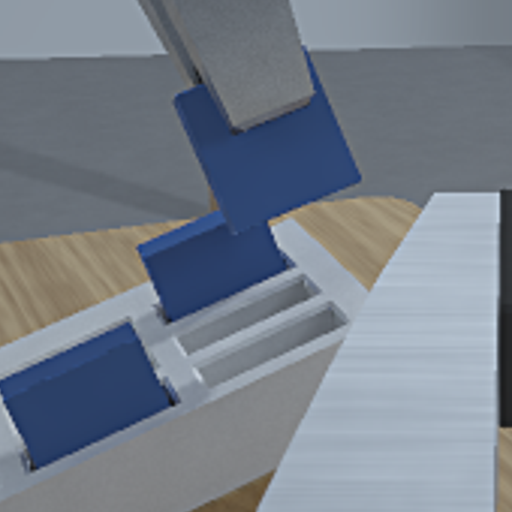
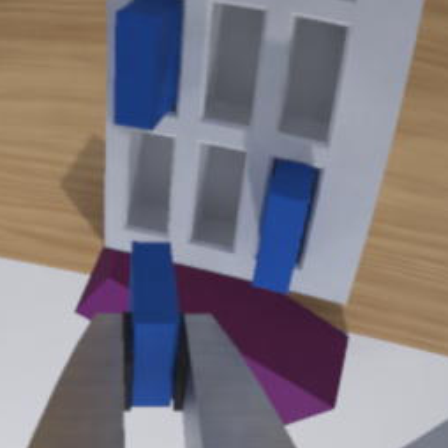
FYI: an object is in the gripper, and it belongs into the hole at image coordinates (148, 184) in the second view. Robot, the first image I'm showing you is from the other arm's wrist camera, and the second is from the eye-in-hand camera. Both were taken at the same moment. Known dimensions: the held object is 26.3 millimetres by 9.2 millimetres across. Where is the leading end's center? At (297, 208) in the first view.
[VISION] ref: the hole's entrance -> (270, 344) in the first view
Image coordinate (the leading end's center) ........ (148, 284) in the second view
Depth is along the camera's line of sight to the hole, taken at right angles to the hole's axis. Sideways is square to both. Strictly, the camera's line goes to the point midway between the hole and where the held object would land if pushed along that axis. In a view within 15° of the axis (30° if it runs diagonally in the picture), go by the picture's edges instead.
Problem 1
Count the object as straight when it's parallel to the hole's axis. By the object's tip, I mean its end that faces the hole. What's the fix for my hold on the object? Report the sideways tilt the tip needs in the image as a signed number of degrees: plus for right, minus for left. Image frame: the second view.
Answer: 19.1°
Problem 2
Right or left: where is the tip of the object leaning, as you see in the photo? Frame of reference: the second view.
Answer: left
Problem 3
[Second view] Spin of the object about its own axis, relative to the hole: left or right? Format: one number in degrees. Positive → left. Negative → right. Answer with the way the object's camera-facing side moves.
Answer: 0.0
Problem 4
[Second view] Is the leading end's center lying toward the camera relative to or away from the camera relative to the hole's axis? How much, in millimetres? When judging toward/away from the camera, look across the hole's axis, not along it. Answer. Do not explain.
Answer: Away, 11.7 mm
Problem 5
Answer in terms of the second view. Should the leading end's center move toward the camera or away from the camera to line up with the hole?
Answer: Toward
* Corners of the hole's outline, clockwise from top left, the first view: (195, 365), (327, 303), (346, 322), (209, 386)
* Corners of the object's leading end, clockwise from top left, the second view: (131, 240), (170, 240), (163, 324), (128, 324)
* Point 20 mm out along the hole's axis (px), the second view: (122, 223)
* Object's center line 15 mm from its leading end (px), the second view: (151, 326)
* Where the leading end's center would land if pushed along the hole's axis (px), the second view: (171, 241)
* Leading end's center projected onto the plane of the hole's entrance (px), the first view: (332, 297)
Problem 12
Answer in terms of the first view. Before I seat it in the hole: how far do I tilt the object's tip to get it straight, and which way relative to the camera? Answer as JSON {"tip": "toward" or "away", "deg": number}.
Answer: {"tip": "away", "deg": 20.2}
